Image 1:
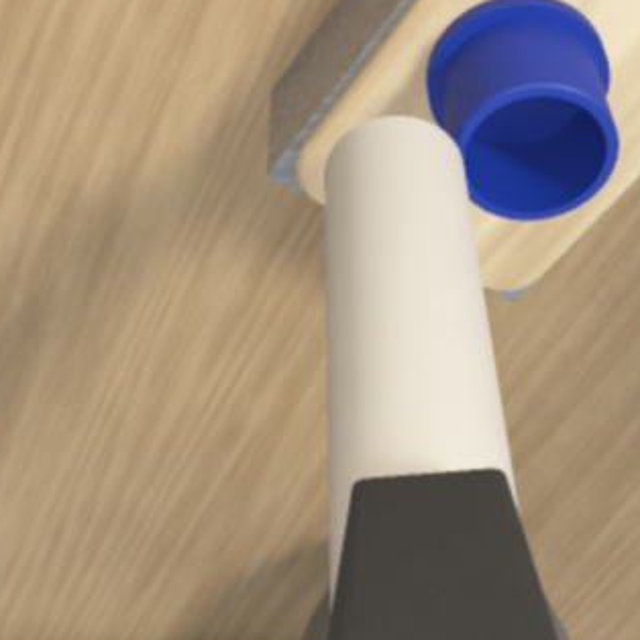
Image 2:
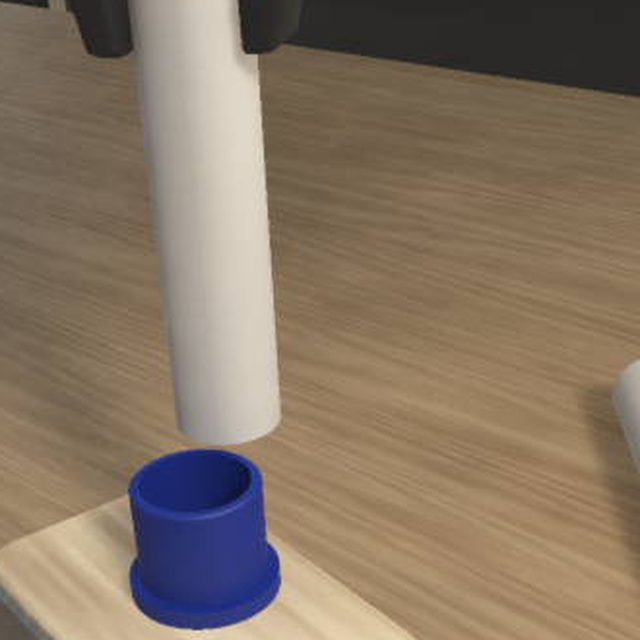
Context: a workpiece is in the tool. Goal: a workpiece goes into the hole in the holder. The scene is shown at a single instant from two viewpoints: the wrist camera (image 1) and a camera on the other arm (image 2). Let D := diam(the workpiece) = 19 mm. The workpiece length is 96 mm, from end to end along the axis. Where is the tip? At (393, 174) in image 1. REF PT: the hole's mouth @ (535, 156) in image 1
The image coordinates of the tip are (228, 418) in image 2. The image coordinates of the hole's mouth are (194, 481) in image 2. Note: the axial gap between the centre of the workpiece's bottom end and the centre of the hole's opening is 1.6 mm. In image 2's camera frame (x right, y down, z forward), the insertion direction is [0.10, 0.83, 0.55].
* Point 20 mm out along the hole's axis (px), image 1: (557, 248)
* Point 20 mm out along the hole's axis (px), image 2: (183, 376)
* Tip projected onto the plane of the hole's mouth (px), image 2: (229, 426)
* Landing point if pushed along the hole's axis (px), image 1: (393, 167)

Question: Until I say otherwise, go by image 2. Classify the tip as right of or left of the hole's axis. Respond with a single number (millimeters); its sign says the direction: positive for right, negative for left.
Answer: +7

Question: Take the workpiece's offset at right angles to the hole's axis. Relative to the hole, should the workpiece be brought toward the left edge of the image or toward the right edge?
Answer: It should be brought toward the left edge.

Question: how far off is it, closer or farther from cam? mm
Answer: farther, 18 mm

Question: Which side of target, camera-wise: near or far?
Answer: Far.

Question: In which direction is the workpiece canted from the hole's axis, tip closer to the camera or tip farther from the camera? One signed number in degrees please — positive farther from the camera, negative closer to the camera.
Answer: 0
